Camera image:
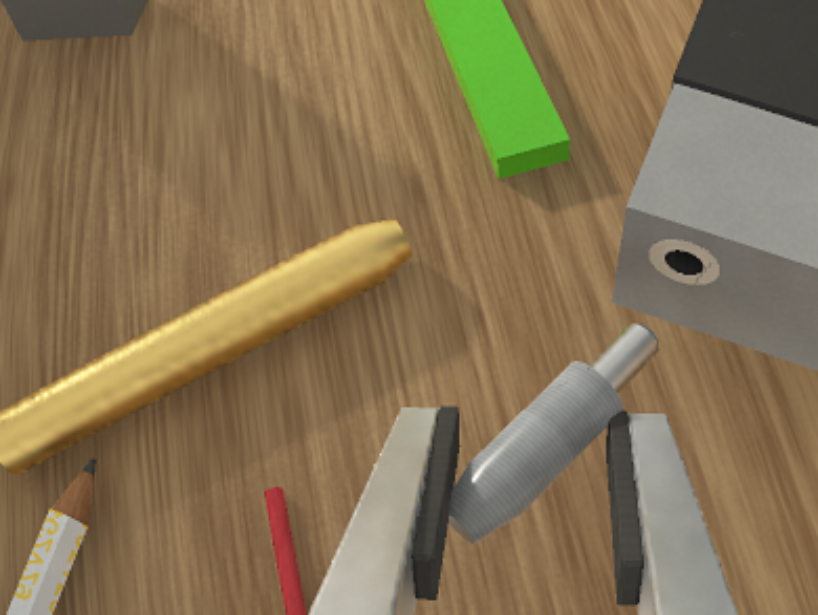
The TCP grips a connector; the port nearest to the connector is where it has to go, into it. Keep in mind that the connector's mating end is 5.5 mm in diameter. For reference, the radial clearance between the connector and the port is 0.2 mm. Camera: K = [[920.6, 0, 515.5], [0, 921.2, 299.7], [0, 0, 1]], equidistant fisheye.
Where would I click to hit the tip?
[647, 335]
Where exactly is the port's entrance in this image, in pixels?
[684, 262]
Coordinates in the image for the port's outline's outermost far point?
[680, 273]
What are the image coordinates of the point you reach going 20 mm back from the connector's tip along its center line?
[550, 433]
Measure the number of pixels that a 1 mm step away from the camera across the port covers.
3.8
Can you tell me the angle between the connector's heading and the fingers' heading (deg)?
50
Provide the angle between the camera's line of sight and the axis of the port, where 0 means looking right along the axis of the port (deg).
57
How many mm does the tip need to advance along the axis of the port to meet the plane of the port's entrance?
11.9 mm
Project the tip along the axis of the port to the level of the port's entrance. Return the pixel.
[671, 267]
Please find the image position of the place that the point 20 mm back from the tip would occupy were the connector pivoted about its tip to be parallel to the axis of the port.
[600, 463]
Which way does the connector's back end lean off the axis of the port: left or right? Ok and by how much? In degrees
22° left
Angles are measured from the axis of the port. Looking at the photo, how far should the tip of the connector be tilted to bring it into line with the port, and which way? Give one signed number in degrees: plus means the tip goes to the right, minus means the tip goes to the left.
-22°
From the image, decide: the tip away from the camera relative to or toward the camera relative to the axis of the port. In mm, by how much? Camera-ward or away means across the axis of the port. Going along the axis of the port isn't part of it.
2.2 mm away
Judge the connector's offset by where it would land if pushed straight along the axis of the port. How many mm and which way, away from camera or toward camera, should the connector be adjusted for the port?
2.2 mm toward the camera.
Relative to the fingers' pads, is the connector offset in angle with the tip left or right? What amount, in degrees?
41° right
